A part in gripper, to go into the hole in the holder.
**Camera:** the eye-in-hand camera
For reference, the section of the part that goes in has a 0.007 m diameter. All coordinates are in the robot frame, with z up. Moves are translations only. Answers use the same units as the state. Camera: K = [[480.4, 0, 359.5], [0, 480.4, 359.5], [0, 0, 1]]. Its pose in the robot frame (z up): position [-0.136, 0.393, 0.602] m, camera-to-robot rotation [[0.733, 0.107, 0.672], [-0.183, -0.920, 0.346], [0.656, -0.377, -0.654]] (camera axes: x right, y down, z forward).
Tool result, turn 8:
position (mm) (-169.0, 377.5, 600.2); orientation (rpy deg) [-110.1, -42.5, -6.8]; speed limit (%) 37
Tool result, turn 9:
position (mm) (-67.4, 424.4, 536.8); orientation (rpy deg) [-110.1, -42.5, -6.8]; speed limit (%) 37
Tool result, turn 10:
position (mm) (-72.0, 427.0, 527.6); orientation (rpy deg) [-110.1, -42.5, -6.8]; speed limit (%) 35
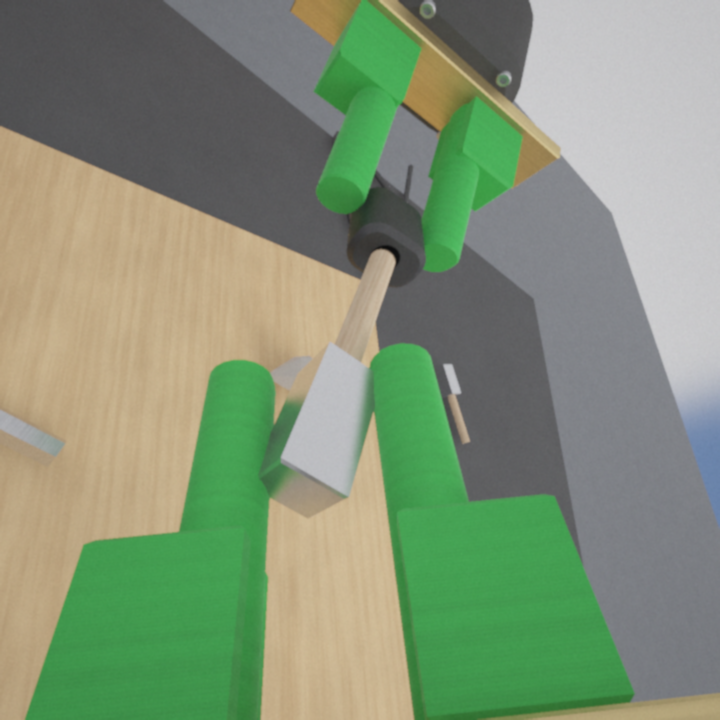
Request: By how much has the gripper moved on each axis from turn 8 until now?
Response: (97.0, 49.5, -72.6)
